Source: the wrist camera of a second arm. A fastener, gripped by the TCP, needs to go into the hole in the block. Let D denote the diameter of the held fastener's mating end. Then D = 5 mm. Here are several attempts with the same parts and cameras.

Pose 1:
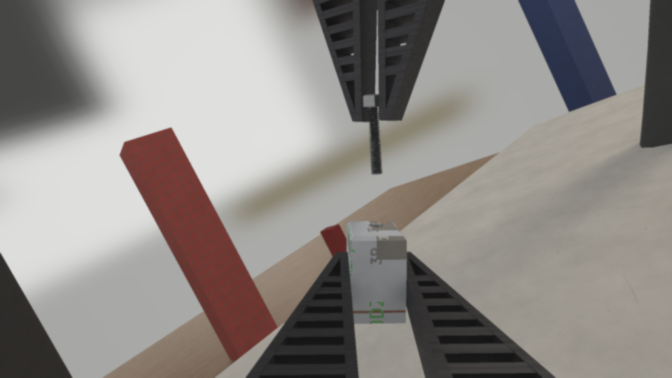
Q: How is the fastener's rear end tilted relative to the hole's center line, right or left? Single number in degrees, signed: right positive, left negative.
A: -3
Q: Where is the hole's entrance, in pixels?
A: (376, 225)
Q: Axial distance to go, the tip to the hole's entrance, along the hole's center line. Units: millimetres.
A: 19 mm

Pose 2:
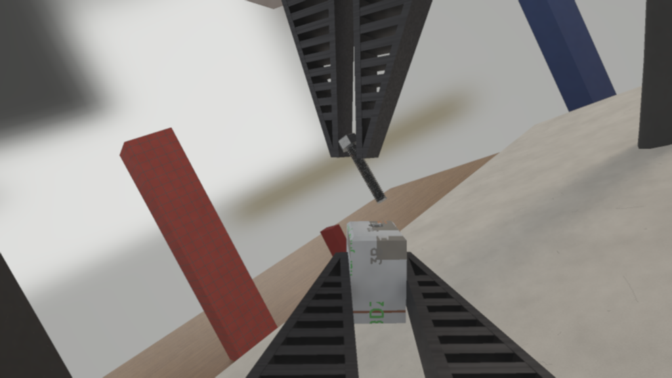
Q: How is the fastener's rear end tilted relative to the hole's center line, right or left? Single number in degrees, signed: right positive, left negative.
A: -30
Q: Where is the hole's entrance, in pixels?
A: (376, 225)
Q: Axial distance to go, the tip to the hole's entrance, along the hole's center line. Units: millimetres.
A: 8 mm

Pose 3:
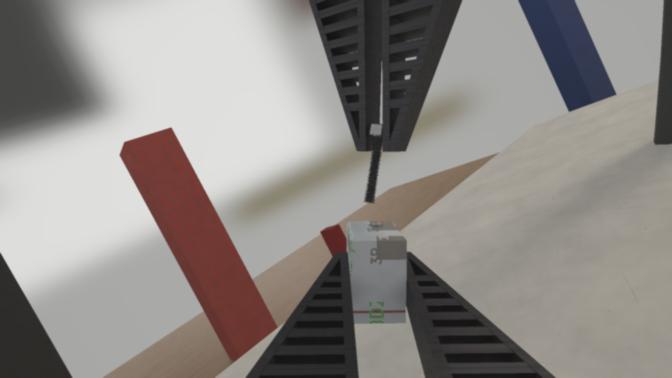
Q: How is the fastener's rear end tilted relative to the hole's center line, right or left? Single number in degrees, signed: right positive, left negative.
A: +8
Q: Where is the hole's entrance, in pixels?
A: (376, 225)
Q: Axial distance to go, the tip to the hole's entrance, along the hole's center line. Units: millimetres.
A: 8 mm

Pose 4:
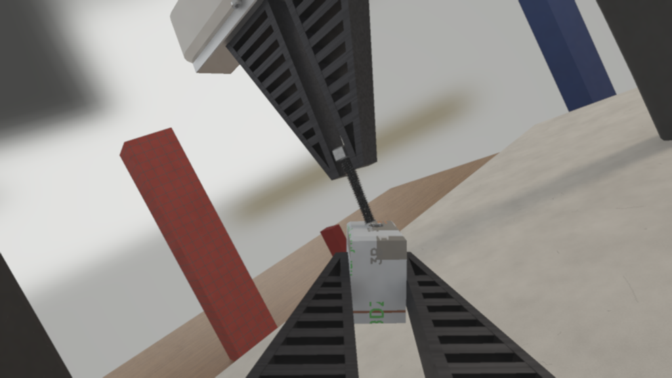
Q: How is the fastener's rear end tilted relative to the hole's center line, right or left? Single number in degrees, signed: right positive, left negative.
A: -21
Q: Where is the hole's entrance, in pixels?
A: (376, 225)
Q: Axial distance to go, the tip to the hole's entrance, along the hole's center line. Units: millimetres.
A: 1 mm

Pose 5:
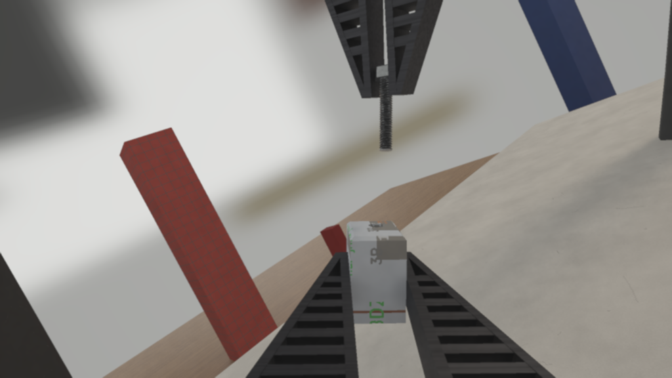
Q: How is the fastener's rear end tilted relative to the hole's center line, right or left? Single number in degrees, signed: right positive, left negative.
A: 0
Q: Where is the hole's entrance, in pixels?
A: (376, 225)
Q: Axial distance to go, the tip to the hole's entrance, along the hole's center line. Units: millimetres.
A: 29 mm

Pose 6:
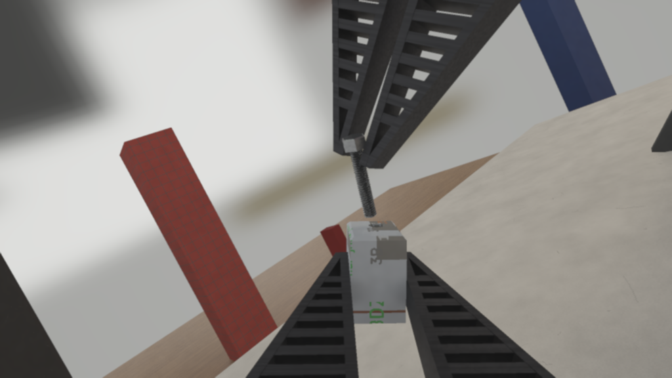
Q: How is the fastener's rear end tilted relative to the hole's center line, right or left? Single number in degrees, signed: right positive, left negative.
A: -11
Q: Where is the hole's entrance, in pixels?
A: (376, 225)
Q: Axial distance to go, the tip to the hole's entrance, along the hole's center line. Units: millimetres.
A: 5 mm
